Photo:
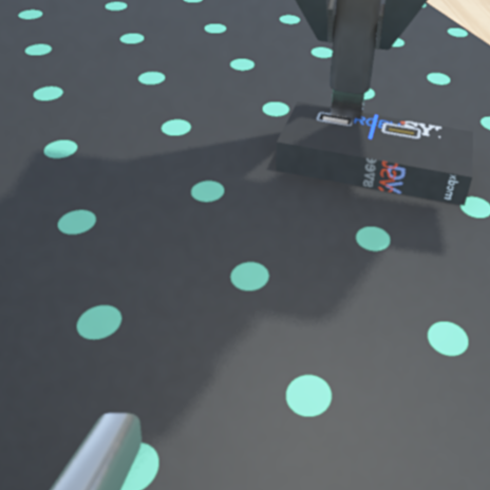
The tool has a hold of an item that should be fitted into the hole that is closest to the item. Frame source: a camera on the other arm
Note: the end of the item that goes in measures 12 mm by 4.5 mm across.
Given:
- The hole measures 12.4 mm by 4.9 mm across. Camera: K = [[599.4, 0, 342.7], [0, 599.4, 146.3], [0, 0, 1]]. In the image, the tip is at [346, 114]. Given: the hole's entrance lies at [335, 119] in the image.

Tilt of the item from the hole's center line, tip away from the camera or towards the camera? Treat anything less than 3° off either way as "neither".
neither
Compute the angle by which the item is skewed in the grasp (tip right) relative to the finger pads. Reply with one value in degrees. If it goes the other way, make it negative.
0
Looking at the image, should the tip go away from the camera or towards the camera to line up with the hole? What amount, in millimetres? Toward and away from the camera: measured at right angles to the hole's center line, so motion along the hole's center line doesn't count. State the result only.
2.4 mm towards
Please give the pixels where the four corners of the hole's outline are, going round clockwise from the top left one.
[320, 113], [352, 118], [350, 125], [318, 119]
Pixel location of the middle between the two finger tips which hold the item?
[354, 41]
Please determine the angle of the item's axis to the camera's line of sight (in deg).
58
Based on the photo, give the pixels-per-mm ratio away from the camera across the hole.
1.4
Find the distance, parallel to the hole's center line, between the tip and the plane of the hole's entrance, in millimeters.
1.1 mm
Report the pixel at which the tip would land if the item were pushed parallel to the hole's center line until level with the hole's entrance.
[346, 116]
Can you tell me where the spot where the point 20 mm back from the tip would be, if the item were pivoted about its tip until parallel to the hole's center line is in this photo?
[351, 68]
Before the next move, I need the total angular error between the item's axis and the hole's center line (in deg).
0
